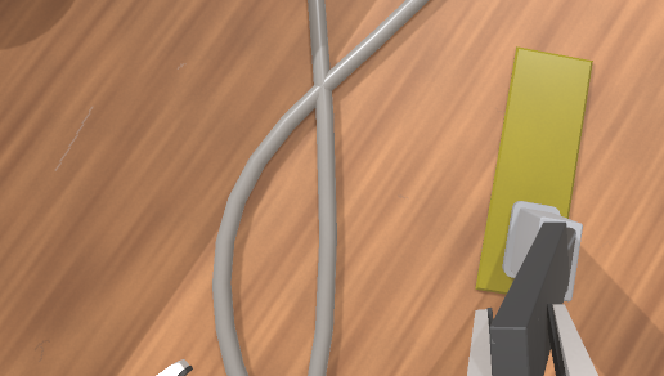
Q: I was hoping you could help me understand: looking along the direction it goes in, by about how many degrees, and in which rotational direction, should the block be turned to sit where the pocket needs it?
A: 13° clockwise
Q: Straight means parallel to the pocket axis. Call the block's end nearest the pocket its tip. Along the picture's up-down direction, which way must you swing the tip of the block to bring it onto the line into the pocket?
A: Downward
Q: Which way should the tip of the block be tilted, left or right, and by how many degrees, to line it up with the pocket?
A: Left, 16 degrees
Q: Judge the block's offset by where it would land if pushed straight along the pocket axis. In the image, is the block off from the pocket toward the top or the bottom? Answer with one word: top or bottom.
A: top
